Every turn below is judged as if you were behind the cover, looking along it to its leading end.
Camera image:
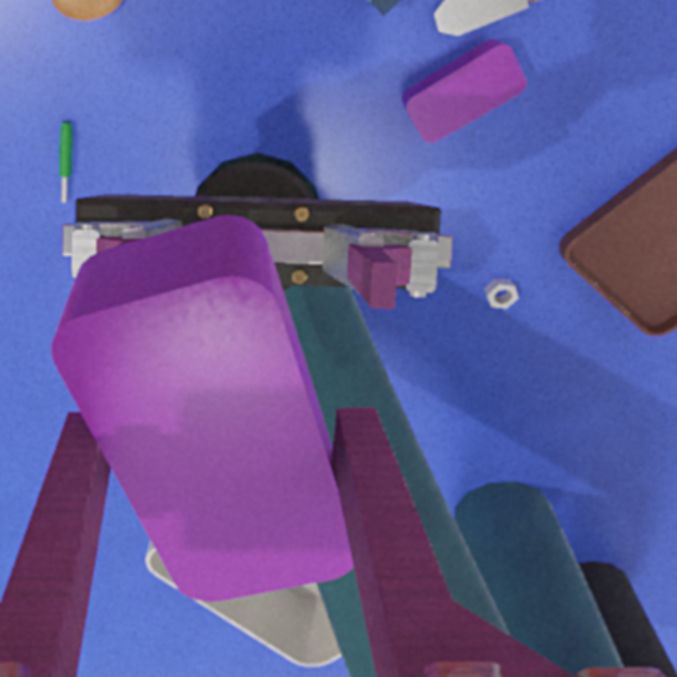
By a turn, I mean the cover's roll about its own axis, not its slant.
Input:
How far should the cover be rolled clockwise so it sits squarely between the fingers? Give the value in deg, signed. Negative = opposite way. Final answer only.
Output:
17
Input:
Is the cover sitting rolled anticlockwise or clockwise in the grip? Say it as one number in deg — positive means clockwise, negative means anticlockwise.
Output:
-17
